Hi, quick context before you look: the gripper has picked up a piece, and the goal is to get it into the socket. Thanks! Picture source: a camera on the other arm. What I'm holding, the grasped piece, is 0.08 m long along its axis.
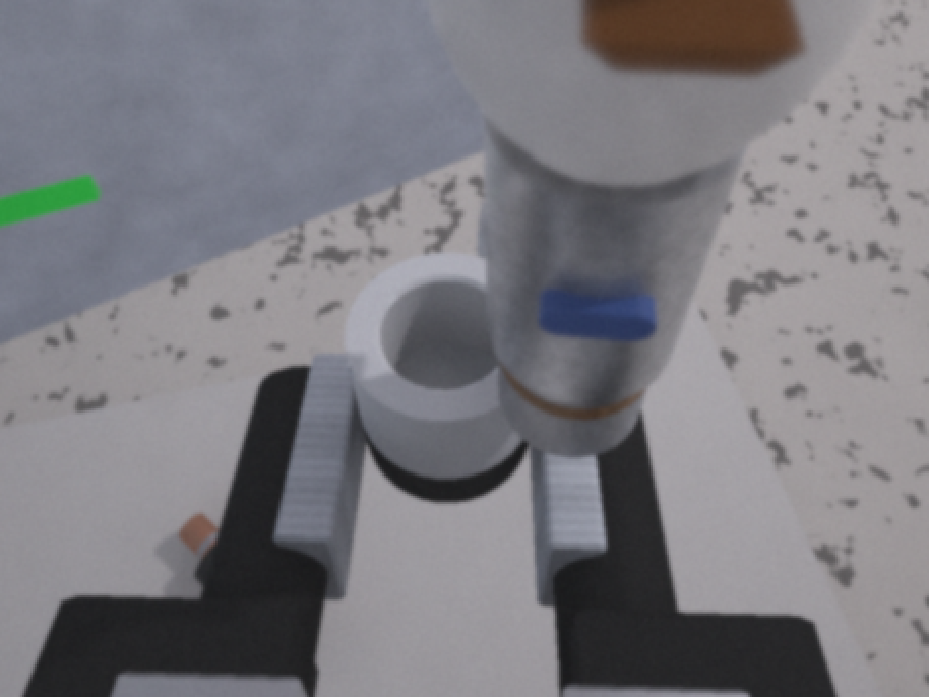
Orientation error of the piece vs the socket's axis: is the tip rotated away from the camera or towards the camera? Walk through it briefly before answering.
If it were straight, the piece would be seen about 30° from end-on
It's seen about 28° from end-on
Its rear end leans 30 - 28 = 2° towards the camera, so its tip points away from the camera
So: Away

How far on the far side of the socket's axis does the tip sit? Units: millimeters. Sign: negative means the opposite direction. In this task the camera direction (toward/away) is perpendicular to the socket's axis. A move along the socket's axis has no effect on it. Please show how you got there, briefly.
Tip at (568, 393), socket at (444, 329)
Gap along the axis ≈ 2.6 mm
Pushed straight in, it lands at (566, 405)
Its miss has a component of 65.4 px towards the camera
Scale that way ≈ 7.61 px/mm
Offset = 65.4 / 7.61 = 8.6 mm
So: -8.6
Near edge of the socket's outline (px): (437, 387)
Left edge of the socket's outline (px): (380, 324)
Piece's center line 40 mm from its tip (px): (615, 101)
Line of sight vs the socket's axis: 34 deg
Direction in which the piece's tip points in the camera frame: [0.03, 0.62, 0.78]
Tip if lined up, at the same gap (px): (444, 317)
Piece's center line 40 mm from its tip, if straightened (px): (632, 90)
